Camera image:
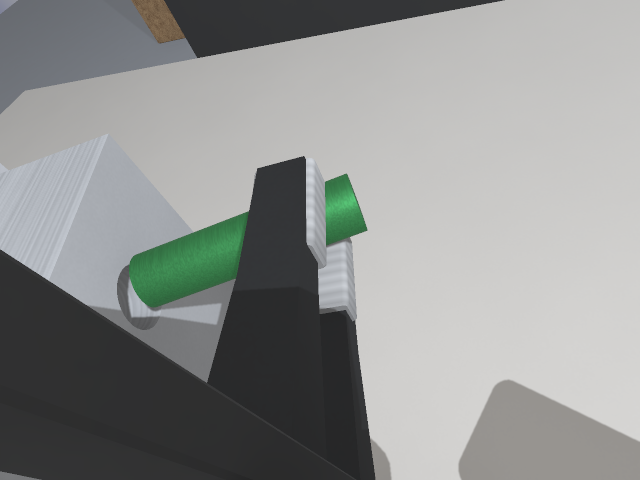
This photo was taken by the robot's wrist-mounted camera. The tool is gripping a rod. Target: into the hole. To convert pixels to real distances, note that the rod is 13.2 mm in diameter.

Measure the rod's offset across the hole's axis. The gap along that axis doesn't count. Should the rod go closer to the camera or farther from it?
Closer
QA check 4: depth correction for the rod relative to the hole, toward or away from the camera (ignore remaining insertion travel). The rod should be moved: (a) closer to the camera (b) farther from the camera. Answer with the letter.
a
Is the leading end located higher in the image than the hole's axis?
yes
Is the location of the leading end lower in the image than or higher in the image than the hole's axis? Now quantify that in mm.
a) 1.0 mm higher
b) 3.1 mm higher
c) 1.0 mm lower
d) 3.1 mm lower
b
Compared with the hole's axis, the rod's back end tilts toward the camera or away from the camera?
away
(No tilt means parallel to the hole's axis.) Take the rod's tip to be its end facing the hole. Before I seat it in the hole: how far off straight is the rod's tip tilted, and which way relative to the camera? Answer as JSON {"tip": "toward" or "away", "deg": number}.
{"tip": "toward", "deg": 4}
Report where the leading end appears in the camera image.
(147, 280)
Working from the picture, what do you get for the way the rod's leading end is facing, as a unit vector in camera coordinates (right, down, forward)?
[-0.93, 0.34, 0.14]
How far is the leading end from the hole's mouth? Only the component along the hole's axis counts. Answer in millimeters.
2.3 mm
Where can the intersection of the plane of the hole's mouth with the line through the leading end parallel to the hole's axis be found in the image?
(139, 282)
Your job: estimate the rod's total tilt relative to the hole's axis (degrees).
6°
